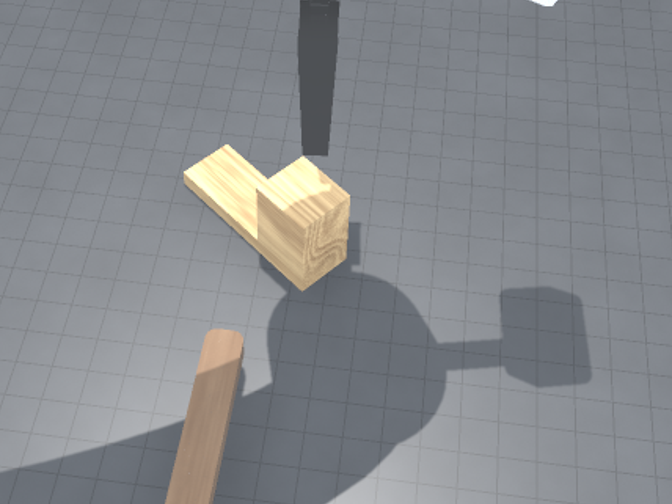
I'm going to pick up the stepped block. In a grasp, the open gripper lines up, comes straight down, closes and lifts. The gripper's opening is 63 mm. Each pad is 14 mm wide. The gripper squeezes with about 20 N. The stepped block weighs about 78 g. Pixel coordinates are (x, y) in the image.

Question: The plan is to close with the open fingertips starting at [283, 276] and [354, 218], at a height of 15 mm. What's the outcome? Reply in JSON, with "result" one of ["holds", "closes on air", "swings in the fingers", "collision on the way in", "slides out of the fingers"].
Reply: {"result": "holds"}
